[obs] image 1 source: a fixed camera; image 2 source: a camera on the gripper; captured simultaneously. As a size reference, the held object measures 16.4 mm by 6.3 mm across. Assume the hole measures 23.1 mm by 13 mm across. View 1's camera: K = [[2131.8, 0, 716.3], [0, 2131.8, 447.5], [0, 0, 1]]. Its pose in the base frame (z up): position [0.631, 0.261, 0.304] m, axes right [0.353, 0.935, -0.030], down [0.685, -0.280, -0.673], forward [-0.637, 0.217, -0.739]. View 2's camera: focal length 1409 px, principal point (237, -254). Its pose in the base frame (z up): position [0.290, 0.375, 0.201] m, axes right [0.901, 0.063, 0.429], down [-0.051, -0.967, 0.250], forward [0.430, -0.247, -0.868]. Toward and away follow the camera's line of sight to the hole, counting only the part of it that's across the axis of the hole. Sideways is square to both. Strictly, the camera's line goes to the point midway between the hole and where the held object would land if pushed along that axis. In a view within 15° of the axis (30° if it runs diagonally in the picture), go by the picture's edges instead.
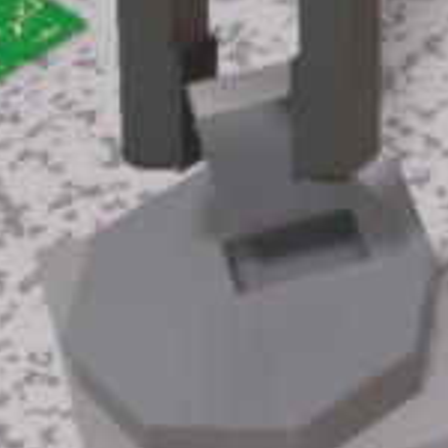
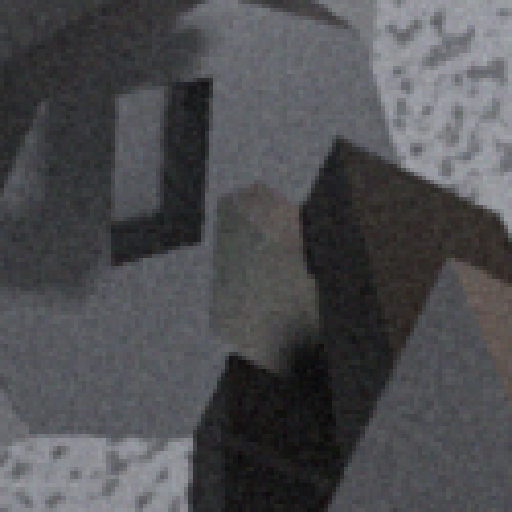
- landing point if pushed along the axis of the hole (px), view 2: (173, 188)
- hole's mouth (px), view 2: (161, 171)
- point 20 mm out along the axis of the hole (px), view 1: (276, 166)
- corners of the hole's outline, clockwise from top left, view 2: (117, 96), (213, 75), (202, 242), (109, 269)
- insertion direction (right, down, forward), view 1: [0.00, 0.61, 0.79]
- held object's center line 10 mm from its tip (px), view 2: (292, 297)
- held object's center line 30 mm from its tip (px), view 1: (243, 88)
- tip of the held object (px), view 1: (268, 202)
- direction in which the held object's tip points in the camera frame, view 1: [-0.06, 0.47, 0.88]
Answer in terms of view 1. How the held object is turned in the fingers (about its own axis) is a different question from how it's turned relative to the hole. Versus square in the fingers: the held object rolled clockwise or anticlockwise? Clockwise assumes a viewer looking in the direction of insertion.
anticlockwise
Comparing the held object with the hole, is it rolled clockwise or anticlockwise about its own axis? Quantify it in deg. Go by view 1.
0 degrees
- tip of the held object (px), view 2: (233, 252)
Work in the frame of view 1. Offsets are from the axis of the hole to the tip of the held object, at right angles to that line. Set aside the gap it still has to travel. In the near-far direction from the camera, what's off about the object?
It's too near the camera.
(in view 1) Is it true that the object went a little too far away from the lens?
No
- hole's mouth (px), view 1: (295, 250)
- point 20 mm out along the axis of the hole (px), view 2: (245, 261)
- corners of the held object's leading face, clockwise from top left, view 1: (214, 200), (312, 175), (322, 205), (223, 230)
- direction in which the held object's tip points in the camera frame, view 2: [-0.65, -0.23, 0.73]
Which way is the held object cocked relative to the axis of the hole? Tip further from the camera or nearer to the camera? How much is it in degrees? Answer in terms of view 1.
further, 10 degrees
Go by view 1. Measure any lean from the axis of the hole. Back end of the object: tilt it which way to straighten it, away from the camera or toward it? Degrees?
Away from the camera, 10°
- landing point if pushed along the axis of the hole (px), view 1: (282, 262)
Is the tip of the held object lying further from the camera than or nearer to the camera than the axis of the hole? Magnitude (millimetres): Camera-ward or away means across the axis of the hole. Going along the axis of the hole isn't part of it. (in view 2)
further, 3.3 mm
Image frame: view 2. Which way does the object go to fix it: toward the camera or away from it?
Toward the camera, 3.3 mm.
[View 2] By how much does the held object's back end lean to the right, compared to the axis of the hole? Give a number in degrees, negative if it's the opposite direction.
+8
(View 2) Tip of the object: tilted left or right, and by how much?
Left by 8°
